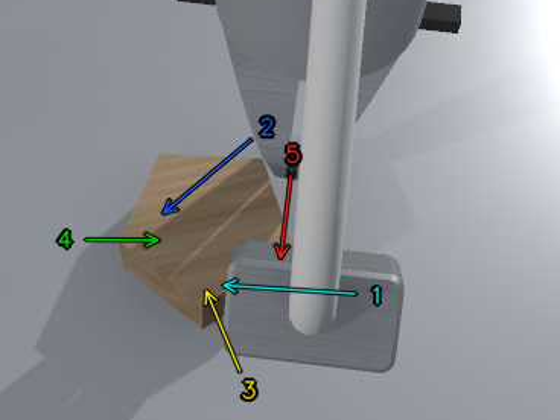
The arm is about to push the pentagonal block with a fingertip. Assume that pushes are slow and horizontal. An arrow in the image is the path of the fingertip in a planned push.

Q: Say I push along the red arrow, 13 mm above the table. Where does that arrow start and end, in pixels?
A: From [290, 175] to [280, 257]

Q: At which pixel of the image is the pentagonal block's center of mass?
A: [207, 234]

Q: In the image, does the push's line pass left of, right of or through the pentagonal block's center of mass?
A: Right of it

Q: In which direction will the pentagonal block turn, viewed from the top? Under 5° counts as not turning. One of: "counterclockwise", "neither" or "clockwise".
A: clockwise
